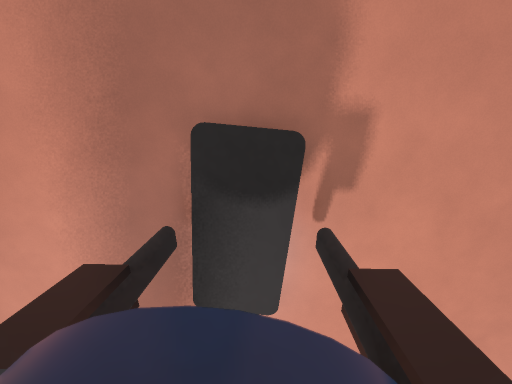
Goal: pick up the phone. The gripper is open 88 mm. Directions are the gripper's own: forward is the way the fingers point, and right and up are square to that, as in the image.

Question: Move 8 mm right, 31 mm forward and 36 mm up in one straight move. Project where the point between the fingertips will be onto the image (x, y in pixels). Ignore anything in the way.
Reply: (258, 172)

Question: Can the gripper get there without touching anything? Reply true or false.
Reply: false

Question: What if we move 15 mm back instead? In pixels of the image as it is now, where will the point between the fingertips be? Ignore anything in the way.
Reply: (243, 252)

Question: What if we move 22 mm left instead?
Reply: (211, 237)
